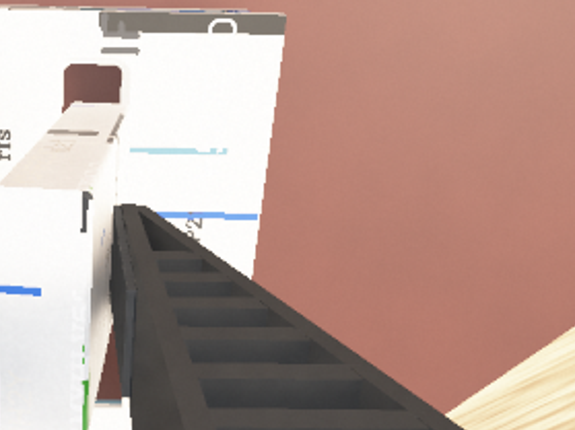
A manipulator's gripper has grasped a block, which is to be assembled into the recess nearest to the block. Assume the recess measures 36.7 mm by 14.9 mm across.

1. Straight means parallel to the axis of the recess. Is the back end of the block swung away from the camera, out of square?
No
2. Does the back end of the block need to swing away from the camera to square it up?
Yes
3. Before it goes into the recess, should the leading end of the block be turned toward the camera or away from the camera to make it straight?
toward
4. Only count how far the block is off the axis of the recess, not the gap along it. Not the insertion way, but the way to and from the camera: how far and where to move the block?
2.8 mm farther from the camera
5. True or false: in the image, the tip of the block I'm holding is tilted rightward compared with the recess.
True
